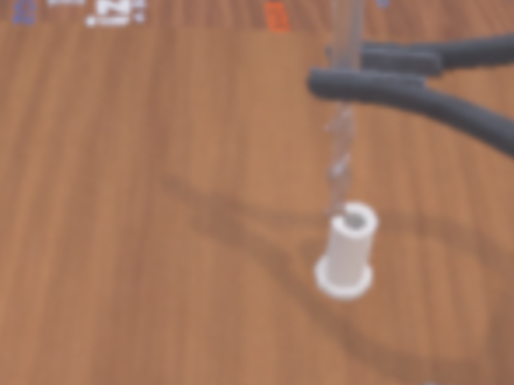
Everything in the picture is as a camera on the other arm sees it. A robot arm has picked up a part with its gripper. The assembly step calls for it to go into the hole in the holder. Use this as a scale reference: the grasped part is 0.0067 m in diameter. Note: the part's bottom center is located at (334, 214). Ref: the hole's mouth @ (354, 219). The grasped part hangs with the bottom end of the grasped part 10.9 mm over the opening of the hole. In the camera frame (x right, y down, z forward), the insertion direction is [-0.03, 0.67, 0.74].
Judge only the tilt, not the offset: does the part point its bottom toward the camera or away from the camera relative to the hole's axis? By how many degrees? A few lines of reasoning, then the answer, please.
If it were straight, the part would be seen about 43° from end-on
It's seen about 38° from end-on
Its top leans 43 - 38 = 5° toward the camera, so its bottom points away from the camera
=> 5° away
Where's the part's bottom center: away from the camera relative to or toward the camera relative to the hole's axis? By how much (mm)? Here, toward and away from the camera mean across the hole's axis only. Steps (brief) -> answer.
Bottom at (334, 214), hole at (354, 219)
Gap along the axis ≈ 10.9 mm
Pushed straight in, it lands at (330, 241)
Its miss has a component of 25.9 px toward the camera
Scale that way ≈ 2.76 px/mm
Offset = 25.9 / 2.76 = 9.4 mm
=> 9.4 mm toward
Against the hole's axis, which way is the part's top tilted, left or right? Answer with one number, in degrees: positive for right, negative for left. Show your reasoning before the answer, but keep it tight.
Bottom at (334, 214)
50 mm back along its center line: (344, 75)
If it were straight, that would be at (361, 66)
The difference has a component of 14.4 px left
At about 4.44 px/mm, that's 14.4 / 4.44 = 3.2 mm
Its top leans asin(3.2 / 50) = 4° that way, so its bottom points right
=> -4
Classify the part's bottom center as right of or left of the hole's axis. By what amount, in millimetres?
5.4 mm left
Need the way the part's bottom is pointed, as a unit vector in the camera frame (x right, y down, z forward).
[0.05, 0.62, 0.78]
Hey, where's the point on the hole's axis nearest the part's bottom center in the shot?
(360, 192)
